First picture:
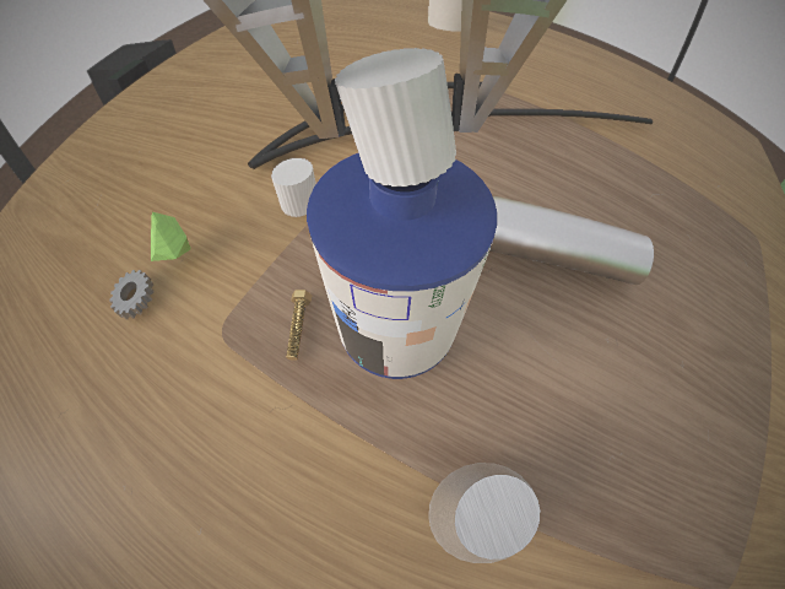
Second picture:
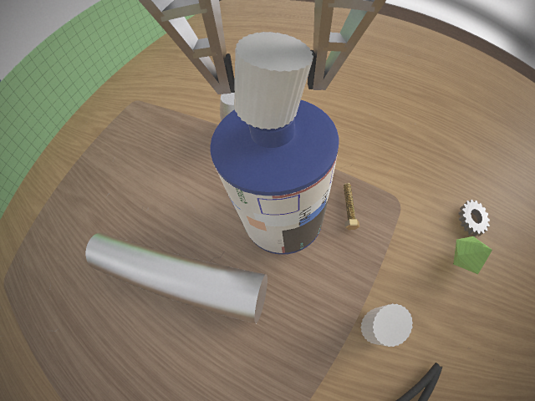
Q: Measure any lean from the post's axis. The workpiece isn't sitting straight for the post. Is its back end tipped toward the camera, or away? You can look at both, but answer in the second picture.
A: Toward
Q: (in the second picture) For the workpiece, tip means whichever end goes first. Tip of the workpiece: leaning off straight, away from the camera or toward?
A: Away
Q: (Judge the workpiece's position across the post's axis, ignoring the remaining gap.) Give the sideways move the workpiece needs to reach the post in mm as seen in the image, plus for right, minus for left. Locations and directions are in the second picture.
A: +1 mm
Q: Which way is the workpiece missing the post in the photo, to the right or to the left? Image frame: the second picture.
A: It's missing it to the left.
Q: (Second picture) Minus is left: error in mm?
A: -1 mm
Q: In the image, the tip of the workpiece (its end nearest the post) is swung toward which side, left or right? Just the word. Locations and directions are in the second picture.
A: left
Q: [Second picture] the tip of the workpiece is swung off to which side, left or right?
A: left
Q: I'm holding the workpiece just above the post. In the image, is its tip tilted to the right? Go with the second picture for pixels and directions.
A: No
